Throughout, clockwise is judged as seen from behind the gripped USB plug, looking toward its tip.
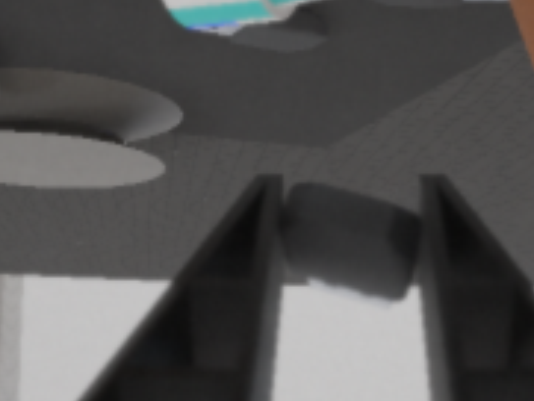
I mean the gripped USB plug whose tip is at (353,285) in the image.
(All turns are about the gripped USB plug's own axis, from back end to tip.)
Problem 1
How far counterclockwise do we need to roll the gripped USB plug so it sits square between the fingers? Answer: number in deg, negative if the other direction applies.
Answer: 16
